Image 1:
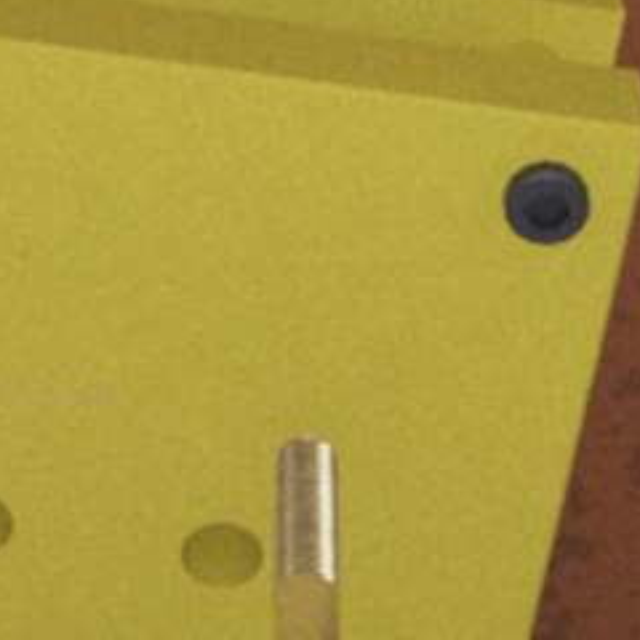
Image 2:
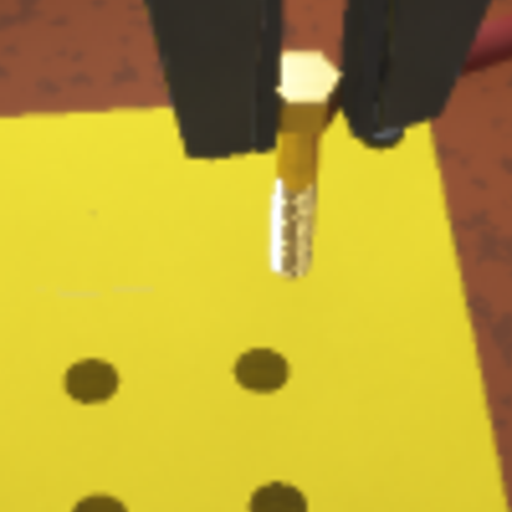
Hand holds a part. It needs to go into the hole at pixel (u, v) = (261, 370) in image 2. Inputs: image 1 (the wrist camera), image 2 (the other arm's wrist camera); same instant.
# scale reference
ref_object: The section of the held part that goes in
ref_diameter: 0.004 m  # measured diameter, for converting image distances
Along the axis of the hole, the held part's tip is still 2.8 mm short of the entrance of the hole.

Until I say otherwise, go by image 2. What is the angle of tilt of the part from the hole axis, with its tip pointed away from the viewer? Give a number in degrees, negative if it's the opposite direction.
0

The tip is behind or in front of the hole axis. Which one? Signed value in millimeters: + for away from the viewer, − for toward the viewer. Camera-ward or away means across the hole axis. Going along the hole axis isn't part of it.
11.0

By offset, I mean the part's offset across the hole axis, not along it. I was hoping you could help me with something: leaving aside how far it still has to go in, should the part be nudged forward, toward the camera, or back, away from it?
forward

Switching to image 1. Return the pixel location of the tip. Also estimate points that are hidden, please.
(306, 459)

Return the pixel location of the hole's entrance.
(222, 555)

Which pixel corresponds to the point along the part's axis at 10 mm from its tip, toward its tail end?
(306, 564)

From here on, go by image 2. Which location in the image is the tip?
(291, 263)

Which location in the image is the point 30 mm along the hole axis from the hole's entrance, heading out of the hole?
(272, 159)

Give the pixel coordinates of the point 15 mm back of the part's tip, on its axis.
(298, 160)

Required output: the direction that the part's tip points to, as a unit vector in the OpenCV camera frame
[0.00, 0.58, 0.82]

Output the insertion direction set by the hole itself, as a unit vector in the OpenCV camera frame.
[0.00, 0.58, 0.81]

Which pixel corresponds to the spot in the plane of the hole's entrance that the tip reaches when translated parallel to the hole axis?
(290, 281)

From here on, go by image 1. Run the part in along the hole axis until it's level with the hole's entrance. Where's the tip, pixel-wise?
(306, 431)

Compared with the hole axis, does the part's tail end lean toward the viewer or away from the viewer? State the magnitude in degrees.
0°
